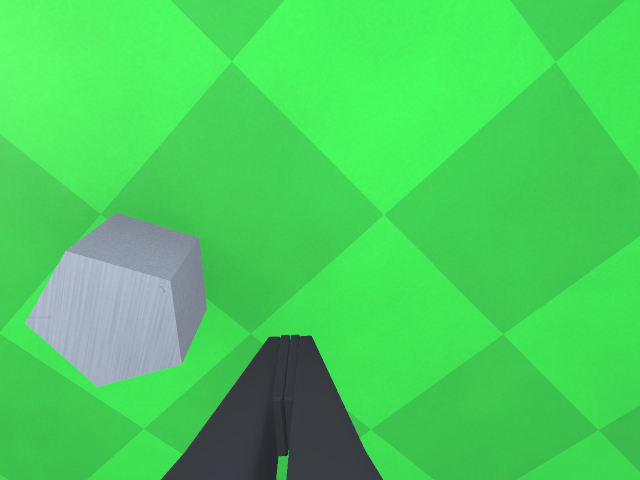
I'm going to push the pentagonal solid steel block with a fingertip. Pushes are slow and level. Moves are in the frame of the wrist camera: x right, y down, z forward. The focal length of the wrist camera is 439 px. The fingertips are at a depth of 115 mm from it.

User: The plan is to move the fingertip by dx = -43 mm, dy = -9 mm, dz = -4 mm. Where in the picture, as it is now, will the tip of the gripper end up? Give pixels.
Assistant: (123, 329)

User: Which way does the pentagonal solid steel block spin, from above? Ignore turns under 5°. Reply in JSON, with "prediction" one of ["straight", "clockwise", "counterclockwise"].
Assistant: {"prediction": "clockwise"}

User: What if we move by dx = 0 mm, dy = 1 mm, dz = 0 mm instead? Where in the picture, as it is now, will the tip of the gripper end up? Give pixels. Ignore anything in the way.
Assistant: (292, 362)
